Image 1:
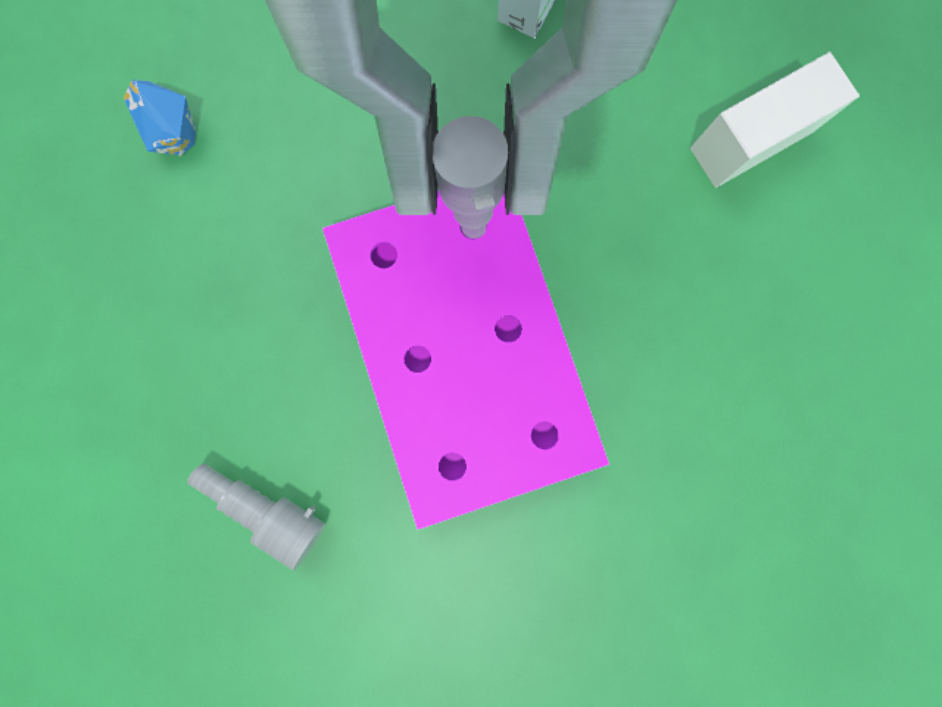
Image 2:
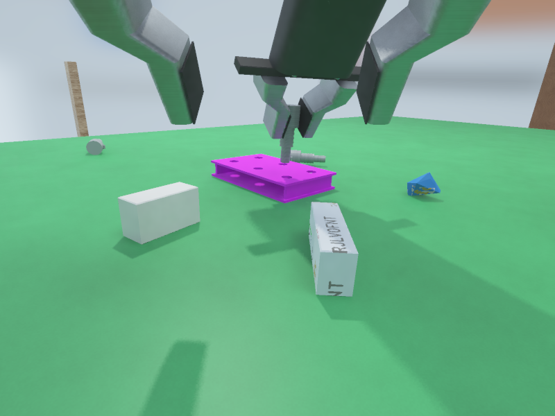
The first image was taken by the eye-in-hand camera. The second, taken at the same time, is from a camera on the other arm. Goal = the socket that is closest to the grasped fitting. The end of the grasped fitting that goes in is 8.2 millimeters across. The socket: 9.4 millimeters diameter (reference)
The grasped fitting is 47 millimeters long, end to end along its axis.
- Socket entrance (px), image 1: (473, 226)
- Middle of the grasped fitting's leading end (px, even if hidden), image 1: (474, 226)
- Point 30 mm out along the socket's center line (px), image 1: (473, 190)
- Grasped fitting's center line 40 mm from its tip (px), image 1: (470, 166)
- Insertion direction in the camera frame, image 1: [0.00, 0.09, 1.00]
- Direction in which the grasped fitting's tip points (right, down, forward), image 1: [0.03, 0.12, 0.99]
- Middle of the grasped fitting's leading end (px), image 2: (284, 162)
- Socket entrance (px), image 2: (286, 177)
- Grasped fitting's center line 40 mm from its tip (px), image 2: (289, 113)
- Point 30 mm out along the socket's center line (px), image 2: (288, 141)
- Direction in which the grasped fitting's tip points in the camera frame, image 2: [-0.08, 0.92, 0.38]
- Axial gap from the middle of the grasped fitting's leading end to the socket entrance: 1.21 cm
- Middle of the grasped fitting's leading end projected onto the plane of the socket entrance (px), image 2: (284, 175)
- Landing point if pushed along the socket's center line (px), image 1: (473, 238)
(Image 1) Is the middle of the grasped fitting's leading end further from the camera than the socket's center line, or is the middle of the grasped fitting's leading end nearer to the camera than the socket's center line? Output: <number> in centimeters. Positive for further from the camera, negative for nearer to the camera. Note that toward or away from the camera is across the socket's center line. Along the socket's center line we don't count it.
-0.44
